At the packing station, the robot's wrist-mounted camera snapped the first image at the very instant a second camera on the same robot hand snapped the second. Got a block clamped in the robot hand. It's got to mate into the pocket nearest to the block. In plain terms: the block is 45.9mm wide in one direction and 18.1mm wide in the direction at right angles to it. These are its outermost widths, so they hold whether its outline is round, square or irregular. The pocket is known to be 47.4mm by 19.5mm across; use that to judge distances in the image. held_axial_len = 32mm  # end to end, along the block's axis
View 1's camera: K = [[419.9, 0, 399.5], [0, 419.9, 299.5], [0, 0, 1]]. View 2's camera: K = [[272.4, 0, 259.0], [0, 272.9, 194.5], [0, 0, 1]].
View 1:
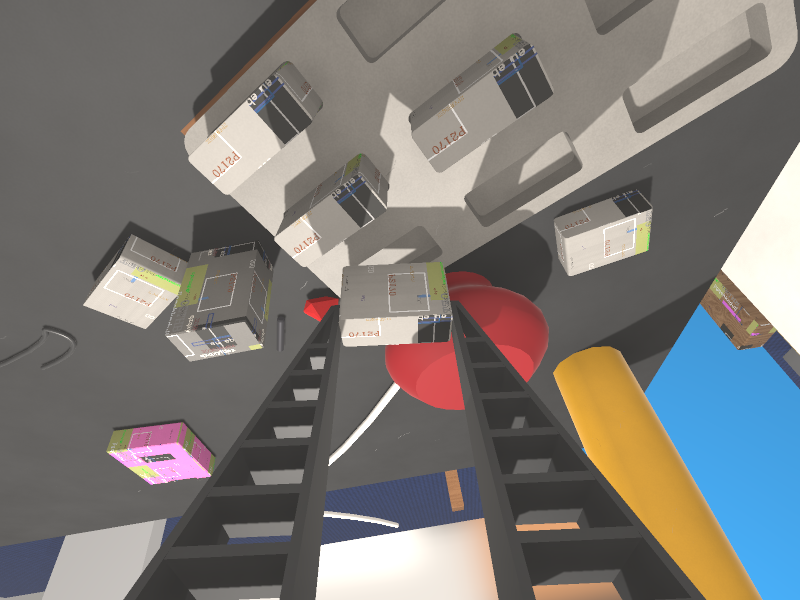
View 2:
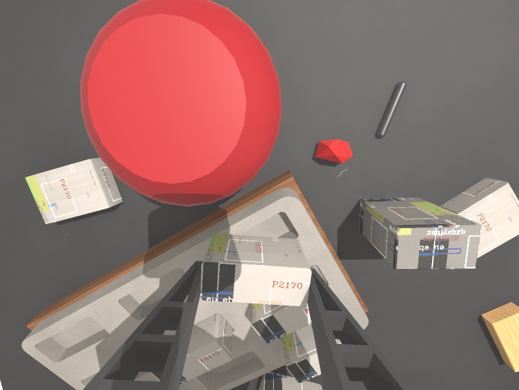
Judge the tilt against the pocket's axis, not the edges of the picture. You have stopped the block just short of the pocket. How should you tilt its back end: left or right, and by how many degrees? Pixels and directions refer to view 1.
Left, 3°
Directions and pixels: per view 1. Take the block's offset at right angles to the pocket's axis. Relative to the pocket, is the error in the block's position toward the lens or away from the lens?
Away from the lens
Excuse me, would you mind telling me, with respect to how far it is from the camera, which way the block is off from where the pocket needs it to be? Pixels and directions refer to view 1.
Too far from the camera
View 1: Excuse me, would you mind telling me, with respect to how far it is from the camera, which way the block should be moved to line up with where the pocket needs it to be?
Nearer the camera
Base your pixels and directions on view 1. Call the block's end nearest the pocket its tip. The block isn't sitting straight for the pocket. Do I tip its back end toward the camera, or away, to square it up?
Toward
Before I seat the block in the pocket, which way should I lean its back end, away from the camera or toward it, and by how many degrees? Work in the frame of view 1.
Toward the camera, by 8 degrees.
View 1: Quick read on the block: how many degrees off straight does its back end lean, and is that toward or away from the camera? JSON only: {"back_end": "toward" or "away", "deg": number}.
{"back_end": "away", "deg": 8}
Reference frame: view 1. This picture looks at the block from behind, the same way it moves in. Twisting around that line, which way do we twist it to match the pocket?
Counterclockwise.
